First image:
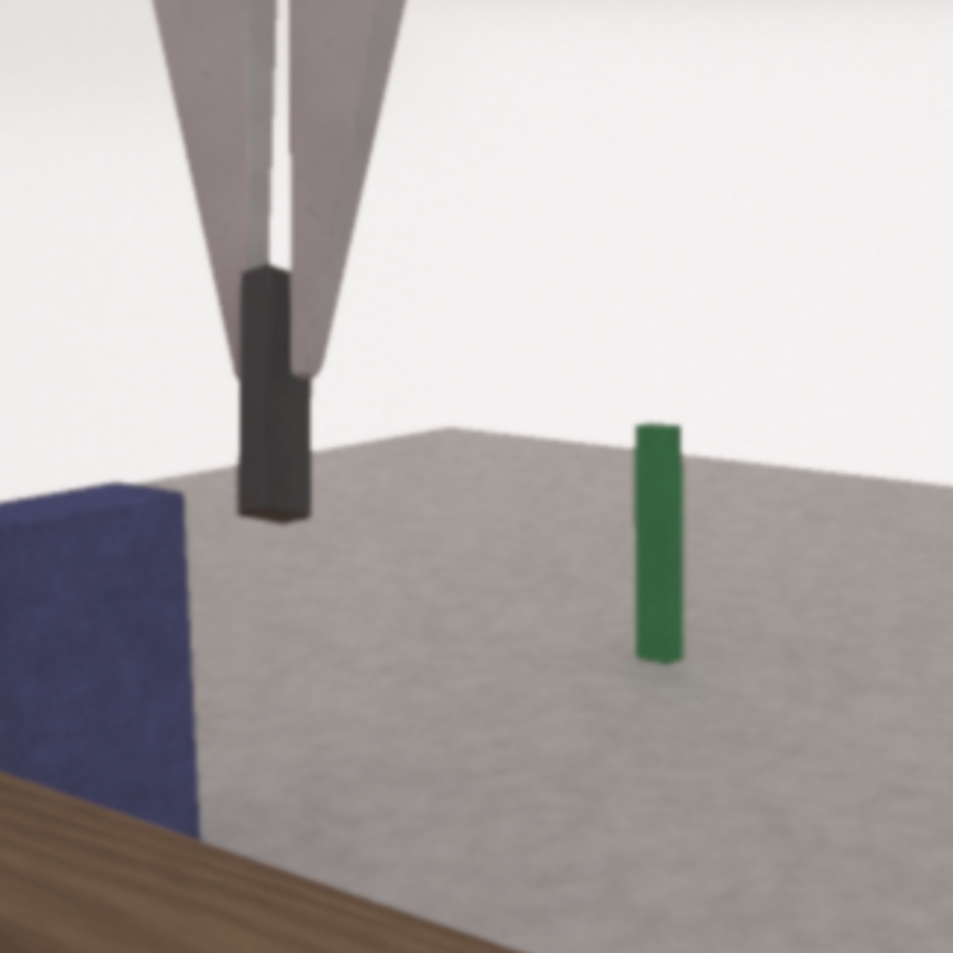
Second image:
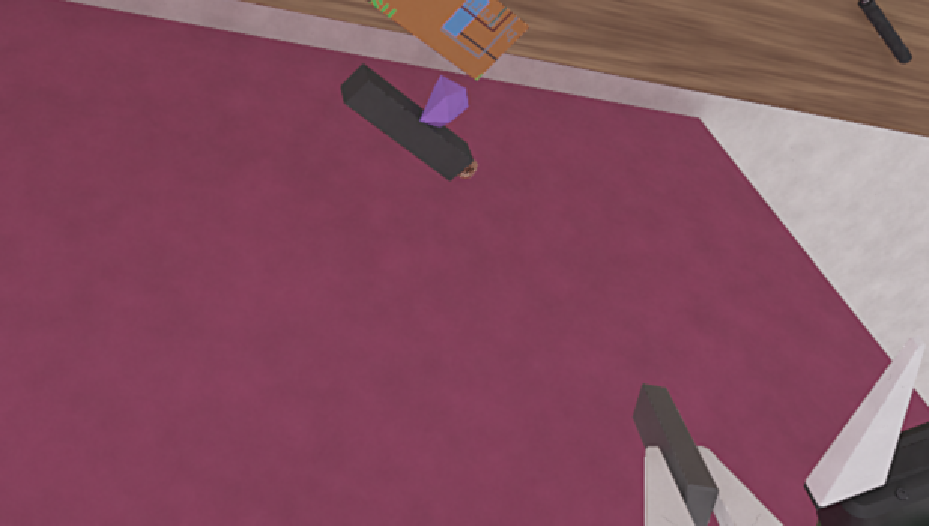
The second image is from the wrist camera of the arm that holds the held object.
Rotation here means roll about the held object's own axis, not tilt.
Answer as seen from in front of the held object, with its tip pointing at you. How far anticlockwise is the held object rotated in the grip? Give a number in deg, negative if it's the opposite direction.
12

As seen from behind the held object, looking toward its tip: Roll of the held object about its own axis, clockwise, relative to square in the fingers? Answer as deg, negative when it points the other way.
12

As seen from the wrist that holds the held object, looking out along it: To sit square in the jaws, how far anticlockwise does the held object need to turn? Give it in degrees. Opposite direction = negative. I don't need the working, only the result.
12
